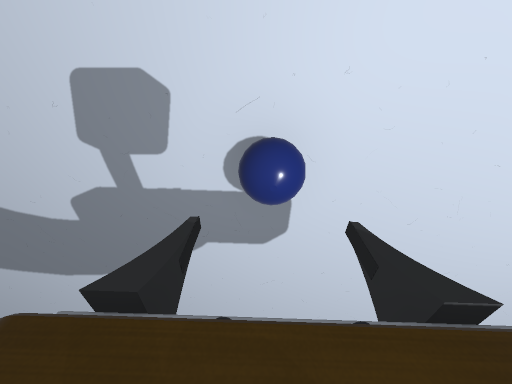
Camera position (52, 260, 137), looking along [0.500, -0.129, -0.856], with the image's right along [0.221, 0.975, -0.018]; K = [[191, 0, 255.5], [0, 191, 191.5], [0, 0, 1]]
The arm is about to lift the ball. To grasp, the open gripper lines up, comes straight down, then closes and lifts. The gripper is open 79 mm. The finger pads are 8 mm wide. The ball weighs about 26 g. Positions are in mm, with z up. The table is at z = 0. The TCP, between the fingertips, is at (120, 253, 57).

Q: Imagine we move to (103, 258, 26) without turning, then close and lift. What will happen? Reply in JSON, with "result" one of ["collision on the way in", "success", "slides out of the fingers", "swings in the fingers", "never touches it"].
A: {"result": "success"}

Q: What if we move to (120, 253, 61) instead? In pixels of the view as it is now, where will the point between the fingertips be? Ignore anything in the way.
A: (274, 228)

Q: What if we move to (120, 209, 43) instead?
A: (203, 220)

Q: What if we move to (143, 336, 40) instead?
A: (410, 213)
